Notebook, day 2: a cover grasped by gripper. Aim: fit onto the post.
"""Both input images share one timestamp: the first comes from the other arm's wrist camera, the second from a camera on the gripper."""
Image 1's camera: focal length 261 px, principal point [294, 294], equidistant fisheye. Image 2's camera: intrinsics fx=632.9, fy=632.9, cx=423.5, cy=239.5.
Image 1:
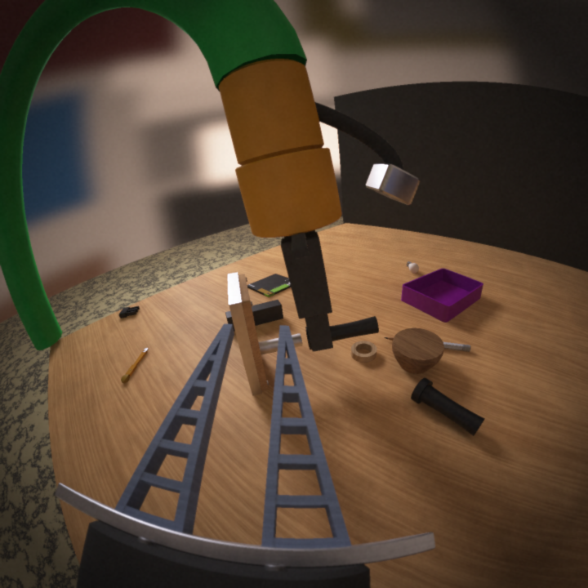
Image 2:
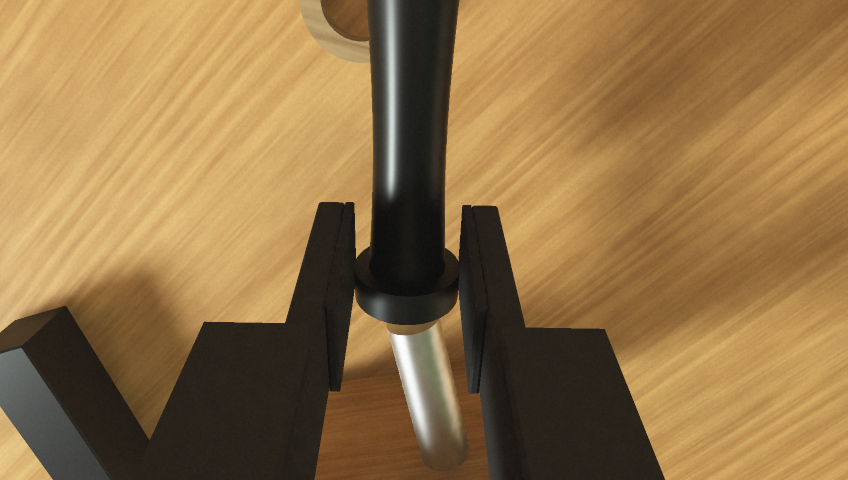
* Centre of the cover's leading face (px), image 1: [307, 338]
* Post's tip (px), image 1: [300, 339]
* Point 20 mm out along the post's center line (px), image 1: [319, 335]
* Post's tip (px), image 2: [412, 320]
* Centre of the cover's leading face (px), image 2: [406, 293]
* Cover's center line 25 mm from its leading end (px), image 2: [408, 200]
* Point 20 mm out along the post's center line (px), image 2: [394, 246]
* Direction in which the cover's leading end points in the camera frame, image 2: [-0.03, 0.86, 0.52]
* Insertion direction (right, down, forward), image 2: [0.20, 0.90, 0.39]
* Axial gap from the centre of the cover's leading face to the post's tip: 7 mm
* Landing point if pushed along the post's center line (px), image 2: [413, 320]
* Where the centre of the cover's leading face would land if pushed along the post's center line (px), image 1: [300, 339]
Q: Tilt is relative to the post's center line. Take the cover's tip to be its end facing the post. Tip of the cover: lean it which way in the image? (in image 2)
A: Right
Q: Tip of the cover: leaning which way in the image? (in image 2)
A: Left
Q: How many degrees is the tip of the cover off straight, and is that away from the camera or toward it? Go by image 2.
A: 9°, away from the camera
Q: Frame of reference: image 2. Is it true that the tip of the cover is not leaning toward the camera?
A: Yes
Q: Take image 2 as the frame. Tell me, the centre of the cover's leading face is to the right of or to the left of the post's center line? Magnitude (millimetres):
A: 0 mm
